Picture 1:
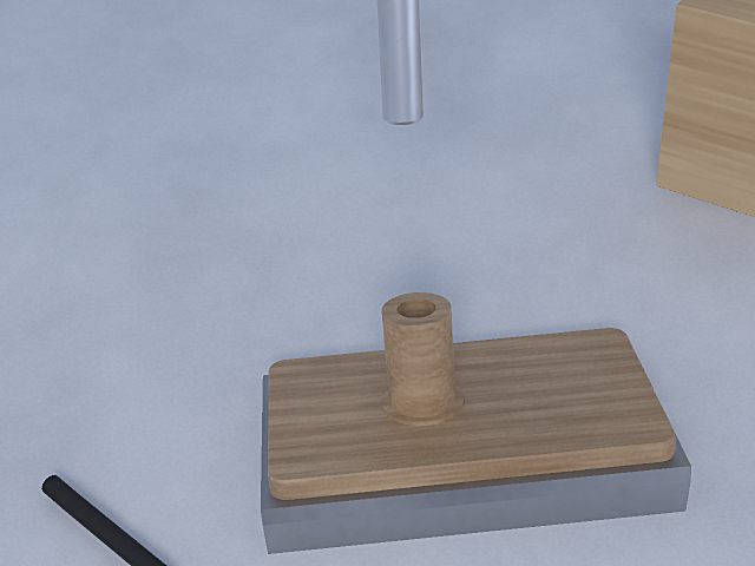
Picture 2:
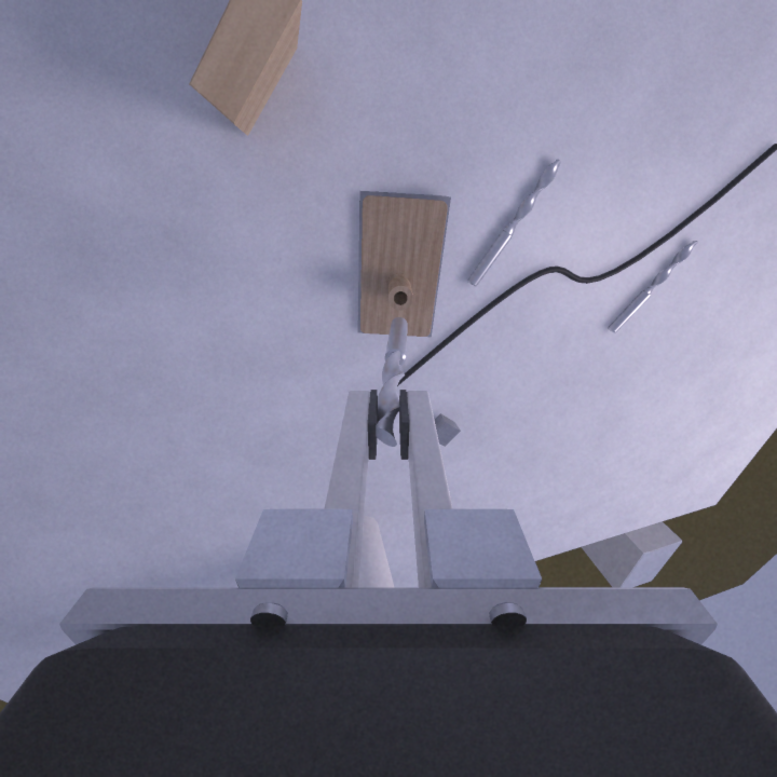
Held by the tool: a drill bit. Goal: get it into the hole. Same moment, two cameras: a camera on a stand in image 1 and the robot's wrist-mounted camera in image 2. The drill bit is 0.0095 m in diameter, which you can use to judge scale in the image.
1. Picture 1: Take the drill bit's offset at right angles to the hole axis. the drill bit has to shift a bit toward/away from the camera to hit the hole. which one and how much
toward, 2.2 mm
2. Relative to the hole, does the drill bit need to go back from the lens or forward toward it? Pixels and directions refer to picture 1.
Forward toward the lens, 2.2 mm.
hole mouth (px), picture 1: [416, 308]
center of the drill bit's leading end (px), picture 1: [403, 120]
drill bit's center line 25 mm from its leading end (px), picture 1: [398, 12]
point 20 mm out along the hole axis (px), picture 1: [411, 235]
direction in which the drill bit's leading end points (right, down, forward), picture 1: [0.05, 0.92, 0.39]
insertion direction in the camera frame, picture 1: [0.07, 0.89, 0.45]
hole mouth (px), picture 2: [400, 298]
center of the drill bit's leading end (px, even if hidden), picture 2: [399, 324]
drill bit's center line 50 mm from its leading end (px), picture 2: [394, 363]
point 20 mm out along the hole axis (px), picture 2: [401, 308]
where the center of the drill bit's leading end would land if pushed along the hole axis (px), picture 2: [397, 298]
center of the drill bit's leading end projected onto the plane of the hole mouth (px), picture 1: [415, 304]
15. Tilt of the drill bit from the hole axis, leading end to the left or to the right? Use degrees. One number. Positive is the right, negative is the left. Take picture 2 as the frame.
+3.8
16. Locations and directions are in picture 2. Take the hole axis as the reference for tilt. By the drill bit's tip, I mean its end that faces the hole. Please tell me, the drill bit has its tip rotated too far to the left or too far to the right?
Too far to the right.
